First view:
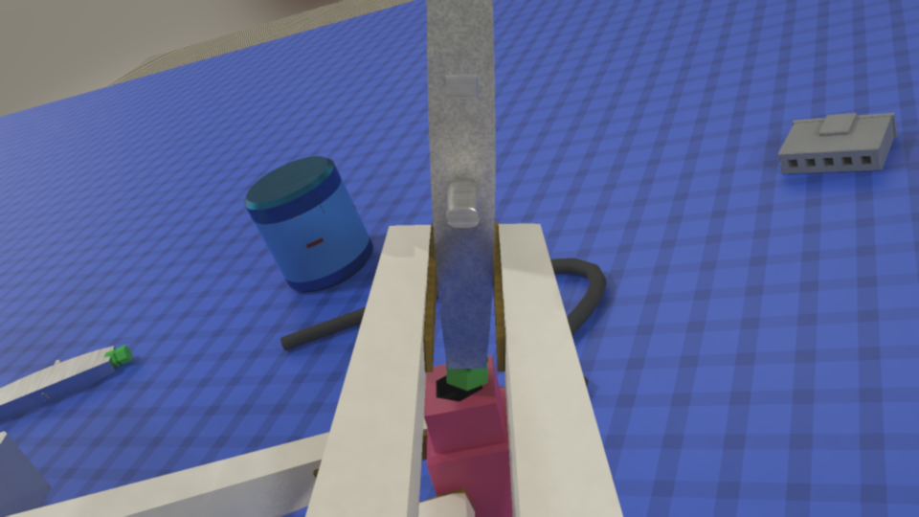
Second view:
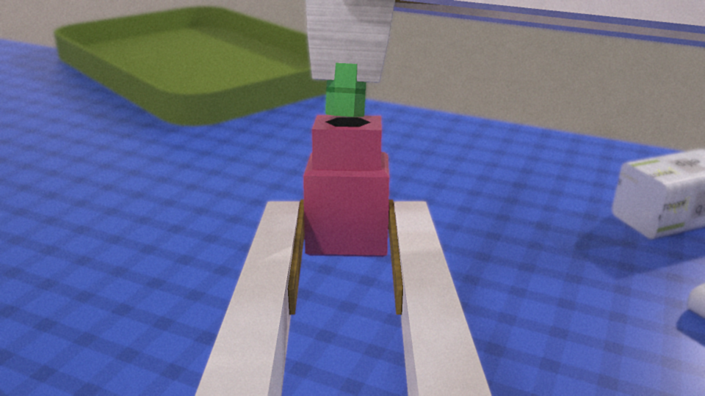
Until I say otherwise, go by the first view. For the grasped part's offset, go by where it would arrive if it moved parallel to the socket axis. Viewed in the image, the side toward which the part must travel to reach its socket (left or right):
Left
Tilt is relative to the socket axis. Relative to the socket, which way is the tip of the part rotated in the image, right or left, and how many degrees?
Left, 11 degrees
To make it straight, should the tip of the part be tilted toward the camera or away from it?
The tip should be tilted 4° toward the camera.
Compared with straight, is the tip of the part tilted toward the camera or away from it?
The tip is tilted 4° away from the camera.
